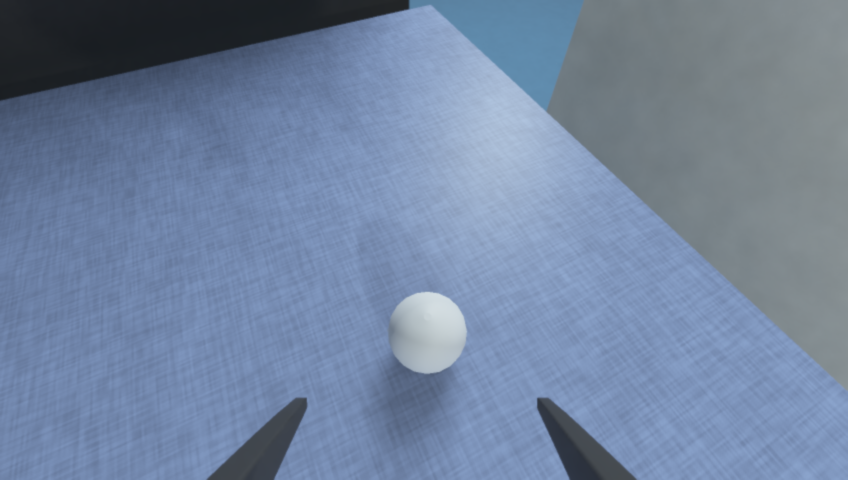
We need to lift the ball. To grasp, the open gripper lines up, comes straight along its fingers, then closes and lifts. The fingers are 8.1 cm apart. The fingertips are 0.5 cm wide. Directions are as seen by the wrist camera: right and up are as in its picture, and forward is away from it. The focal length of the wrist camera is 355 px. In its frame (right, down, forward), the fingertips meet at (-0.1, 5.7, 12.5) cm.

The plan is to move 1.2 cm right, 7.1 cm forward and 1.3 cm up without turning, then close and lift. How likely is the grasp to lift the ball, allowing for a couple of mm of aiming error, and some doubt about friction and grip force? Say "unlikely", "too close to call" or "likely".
too close to call

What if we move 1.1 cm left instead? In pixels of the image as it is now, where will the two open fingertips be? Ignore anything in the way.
(275, 402) and (505, 402)

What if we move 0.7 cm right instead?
(328, 402) and (557, 402)

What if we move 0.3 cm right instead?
(314, 402) and (544, 402)
